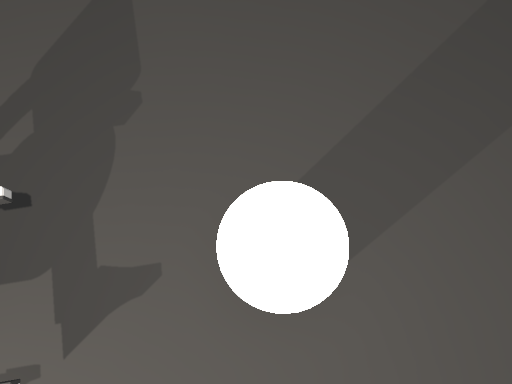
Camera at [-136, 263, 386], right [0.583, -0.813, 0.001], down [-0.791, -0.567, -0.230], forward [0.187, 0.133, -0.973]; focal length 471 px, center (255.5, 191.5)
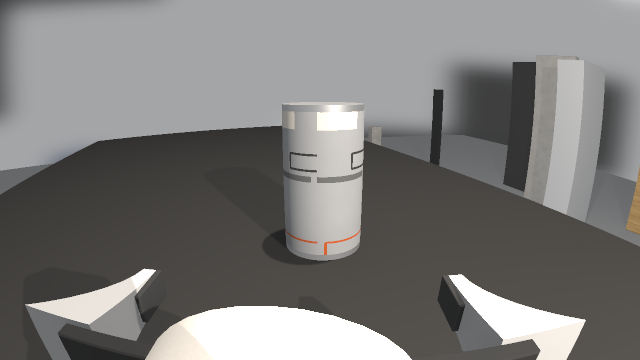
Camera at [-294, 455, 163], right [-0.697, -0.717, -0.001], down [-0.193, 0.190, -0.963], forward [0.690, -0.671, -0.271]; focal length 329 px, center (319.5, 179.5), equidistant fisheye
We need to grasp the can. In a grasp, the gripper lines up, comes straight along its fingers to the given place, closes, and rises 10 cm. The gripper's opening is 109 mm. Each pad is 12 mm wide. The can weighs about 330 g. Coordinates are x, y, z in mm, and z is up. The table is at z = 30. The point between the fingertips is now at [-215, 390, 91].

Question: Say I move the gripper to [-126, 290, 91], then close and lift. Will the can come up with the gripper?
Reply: No

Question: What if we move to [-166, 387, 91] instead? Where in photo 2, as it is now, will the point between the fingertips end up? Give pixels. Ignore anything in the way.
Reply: [237, 244]

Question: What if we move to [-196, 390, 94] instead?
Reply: [267, 266]

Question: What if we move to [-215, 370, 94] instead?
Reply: [336, 265]

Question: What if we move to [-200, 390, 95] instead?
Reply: [271, 265]

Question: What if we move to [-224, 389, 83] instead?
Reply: [316, 316]

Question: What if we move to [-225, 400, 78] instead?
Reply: [297, 340]

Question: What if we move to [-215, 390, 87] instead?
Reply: [298, 299]

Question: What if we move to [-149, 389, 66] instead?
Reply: [222, 276]
